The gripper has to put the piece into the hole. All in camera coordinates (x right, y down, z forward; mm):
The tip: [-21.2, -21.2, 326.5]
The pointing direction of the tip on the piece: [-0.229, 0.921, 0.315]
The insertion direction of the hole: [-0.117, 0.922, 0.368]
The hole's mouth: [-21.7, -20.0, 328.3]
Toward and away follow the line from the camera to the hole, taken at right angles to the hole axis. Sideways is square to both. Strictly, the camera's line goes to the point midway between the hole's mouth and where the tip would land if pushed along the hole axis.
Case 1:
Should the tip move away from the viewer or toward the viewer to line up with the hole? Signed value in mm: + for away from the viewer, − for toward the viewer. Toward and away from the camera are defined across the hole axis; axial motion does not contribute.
1

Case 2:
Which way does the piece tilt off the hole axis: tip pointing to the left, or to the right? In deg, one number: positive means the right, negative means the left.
-6.6

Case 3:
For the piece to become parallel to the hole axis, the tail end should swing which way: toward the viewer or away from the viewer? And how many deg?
2.6 degrees toward

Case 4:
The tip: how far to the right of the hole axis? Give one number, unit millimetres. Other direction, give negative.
0
